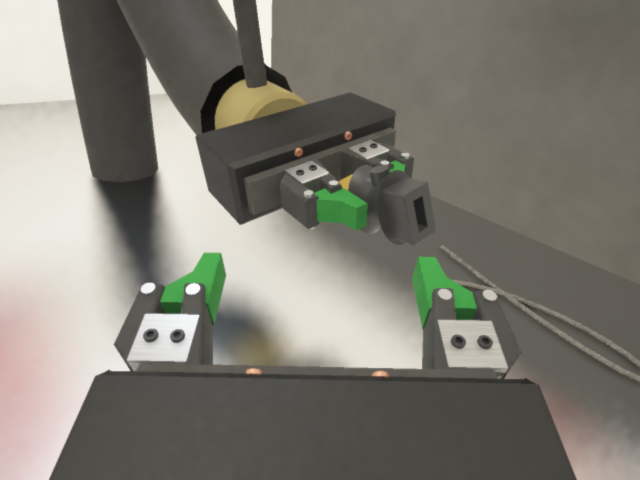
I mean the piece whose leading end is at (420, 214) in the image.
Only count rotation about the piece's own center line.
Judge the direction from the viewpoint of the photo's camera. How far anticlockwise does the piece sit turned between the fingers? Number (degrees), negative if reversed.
5
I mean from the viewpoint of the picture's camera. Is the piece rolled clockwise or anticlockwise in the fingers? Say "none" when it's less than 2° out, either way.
Anticlockwise
